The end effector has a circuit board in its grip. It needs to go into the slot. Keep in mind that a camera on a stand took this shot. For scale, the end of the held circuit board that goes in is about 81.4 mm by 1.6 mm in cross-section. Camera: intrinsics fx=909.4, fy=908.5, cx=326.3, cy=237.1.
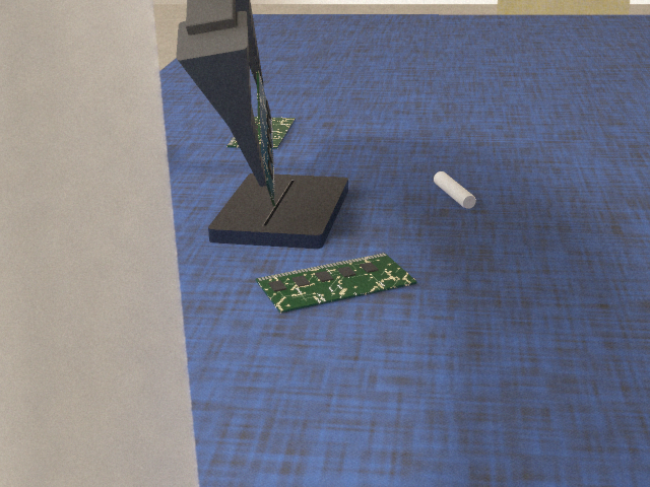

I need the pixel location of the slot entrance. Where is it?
x=279, y=201
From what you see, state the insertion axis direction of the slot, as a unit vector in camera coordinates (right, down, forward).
[0.02, 0.91, 0.41]
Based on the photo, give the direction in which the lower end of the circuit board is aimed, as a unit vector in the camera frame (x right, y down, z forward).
[0.16, 0.63, 0.76]
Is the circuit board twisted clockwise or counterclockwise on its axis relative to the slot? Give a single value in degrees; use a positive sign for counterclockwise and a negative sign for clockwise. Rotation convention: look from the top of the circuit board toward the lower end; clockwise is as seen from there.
12
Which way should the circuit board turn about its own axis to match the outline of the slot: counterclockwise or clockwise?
Clockwise
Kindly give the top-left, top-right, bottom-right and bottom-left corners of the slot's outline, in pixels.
x=291, y=180, x=293, y=180, x=266, y=224, x=263, y=224
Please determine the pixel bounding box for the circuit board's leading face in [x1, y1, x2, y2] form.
[269, 120, 275, 204]
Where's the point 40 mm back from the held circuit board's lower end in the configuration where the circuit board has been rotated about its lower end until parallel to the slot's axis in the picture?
x=269, y=101
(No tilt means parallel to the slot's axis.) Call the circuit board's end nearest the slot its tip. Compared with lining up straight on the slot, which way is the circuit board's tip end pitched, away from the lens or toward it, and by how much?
Away from the lens, 25°
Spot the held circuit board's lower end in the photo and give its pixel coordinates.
x=272, y=160
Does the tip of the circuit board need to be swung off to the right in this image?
No.
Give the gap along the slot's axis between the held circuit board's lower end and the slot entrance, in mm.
28.7 mm
